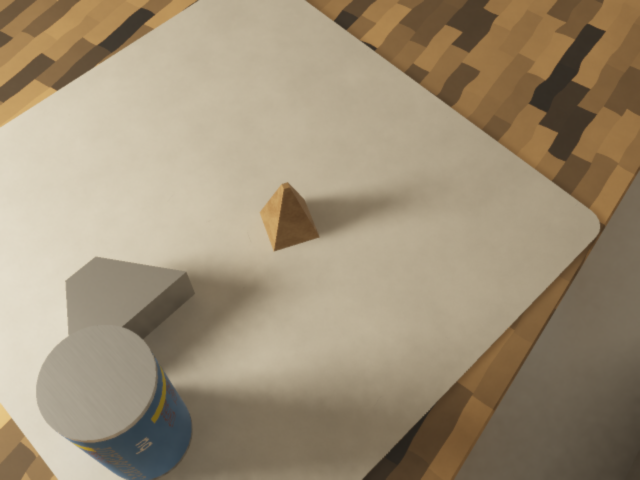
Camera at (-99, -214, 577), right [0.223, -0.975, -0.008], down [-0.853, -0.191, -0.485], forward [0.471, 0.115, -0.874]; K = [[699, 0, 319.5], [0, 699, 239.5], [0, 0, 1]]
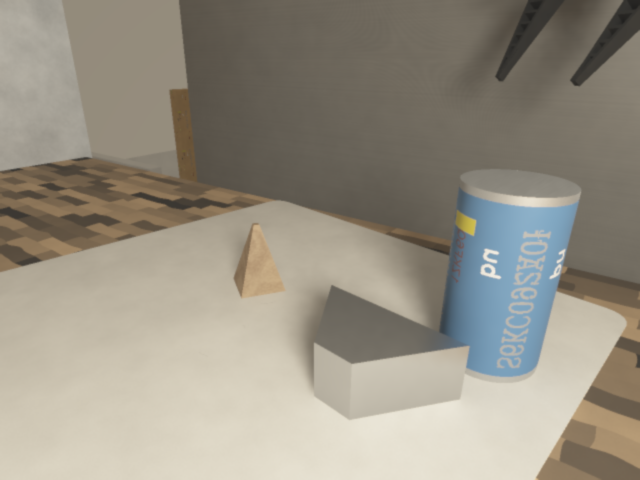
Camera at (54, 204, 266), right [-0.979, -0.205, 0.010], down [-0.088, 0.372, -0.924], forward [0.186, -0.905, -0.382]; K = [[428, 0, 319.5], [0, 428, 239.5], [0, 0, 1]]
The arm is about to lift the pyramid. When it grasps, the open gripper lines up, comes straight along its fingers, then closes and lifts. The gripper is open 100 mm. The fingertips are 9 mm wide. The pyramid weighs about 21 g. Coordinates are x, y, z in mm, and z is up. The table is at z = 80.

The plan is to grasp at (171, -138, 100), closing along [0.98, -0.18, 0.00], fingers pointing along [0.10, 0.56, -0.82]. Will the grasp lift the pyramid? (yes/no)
no
